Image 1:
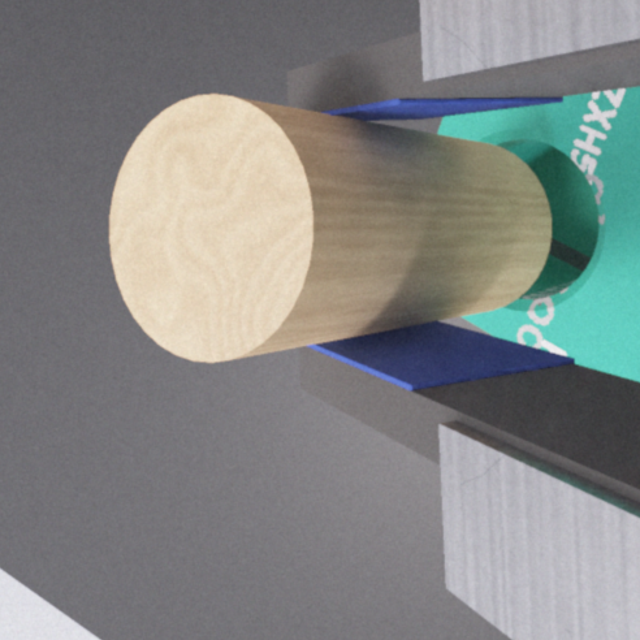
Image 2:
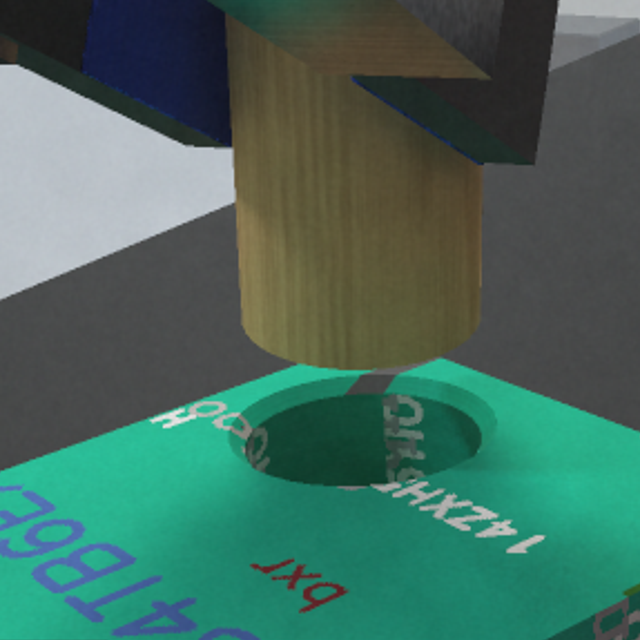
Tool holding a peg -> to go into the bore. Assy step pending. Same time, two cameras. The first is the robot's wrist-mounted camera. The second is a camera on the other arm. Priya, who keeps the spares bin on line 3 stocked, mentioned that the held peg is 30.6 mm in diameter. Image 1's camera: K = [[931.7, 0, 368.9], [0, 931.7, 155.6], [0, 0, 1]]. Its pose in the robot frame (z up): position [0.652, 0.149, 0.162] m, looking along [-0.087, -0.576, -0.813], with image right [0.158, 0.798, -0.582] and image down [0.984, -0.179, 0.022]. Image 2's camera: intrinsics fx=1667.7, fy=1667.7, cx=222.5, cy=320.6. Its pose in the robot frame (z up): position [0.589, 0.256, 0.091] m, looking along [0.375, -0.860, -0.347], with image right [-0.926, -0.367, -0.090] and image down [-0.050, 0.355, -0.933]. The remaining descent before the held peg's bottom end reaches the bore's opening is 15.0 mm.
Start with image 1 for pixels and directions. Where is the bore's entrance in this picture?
[518, 220]

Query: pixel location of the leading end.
[470, 226]

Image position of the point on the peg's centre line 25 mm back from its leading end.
[402, 226]

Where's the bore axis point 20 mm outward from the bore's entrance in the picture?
[466, 229]

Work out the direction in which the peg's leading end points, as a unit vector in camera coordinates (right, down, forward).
[0.52, 0.06, 0.85]

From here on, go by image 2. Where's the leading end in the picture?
[360, 313]

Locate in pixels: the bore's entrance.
[361, 426]

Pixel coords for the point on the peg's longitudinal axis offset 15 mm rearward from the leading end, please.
[358, 205]

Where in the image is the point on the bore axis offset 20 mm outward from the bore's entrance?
[351, 282]

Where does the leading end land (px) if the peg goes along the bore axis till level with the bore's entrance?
[367, 420]

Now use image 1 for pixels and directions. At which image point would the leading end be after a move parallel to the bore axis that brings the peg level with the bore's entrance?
[509, 220]

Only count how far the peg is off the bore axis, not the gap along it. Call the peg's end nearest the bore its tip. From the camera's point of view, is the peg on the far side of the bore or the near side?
The far side

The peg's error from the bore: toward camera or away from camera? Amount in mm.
Away from camera, 2 mm.

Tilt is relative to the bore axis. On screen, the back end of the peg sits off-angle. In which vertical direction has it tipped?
Up

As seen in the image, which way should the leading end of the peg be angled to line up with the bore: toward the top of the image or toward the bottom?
top

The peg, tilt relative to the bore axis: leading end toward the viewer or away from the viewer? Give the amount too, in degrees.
5° away

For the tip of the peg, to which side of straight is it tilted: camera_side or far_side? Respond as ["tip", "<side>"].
["tip", "far_side"]

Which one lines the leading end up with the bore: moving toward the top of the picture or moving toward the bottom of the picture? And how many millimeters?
0 mm

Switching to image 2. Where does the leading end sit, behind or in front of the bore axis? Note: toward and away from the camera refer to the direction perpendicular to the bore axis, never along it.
behind

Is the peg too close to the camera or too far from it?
Too far
